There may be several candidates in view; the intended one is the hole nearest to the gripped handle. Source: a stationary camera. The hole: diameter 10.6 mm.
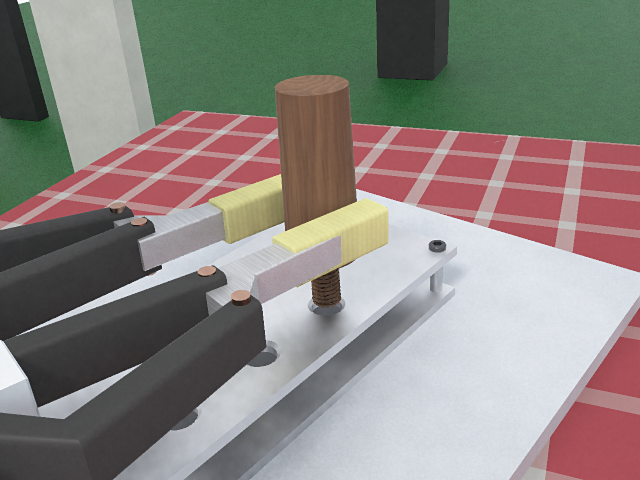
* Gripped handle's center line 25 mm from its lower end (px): (322, 235)
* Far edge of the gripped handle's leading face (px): (326, 291)
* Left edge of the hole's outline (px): (311, 305)

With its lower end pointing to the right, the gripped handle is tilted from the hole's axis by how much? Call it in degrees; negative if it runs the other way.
0
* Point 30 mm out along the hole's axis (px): (321, 227)
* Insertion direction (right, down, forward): [0.06, 0.88, 0.48]
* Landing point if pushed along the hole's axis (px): (327, 304)
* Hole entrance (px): (326, 304)
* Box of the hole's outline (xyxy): [311, 295, 341, 313]
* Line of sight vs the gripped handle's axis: 55 degrees
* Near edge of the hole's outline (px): (327, 313)
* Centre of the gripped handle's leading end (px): (326, 299)

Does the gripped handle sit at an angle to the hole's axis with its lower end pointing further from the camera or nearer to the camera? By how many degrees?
0 degrees
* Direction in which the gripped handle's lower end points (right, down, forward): [0.06, 0.88, 0.48]
